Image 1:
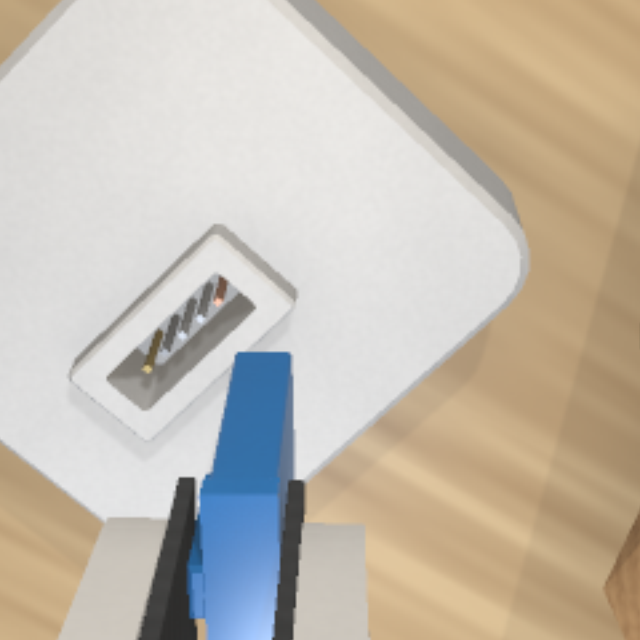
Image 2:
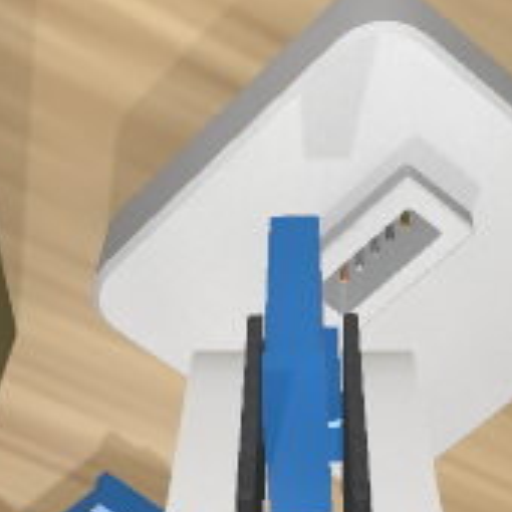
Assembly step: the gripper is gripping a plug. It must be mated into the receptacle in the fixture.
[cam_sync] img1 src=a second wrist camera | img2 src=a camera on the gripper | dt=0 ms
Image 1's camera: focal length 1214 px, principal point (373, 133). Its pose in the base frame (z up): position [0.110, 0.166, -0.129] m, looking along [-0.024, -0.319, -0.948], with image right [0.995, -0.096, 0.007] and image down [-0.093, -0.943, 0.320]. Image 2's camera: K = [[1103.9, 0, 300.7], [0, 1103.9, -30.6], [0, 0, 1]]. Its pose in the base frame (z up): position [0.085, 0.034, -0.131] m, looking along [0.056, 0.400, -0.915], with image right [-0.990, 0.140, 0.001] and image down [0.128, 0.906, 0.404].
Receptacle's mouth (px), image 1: (180, 343)
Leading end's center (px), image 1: (266, 427)
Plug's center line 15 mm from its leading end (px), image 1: (251, 533)
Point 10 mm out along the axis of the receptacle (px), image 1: (163, 399)
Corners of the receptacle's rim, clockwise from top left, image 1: (103, 378), (216, 270), (258, 307), (145, 413)
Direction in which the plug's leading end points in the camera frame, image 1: [-0.01, -0.32, 0.95]
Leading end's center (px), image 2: (297, 275)
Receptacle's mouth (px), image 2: (375, 263)
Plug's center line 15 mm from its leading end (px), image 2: (297, 384)
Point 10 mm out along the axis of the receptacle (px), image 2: (382, 326)
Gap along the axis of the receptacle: 7.2 mm
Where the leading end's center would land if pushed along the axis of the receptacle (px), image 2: (297, 232)
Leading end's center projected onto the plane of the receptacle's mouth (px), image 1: (271, 386)
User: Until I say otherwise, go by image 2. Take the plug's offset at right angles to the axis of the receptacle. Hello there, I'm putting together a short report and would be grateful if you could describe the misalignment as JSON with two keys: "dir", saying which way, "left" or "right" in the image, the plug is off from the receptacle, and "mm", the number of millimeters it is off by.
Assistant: {"dir": "left", "mm": 8.4}
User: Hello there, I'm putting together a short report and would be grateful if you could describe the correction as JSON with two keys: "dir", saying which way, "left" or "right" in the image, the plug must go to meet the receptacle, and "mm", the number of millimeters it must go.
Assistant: {"dir": "right", "mm": 8.4}
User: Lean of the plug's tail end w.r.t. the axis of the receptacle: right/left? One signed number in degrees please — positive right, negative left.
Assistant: 0.0
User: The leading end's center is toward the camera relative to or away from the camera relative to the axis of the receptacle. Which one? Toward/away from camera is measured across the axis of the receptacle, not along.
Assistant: Toward
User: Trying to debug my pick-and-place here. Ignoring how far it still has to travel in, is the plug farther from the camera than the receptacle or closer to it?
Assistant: Closer
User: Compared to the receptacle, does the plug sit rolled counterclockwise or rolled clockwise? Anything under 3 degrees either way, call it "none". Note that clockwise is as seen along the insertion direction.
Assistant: Counterclockwise
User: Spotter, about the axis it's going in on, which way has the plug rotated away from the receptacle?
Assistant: Counterclockwise
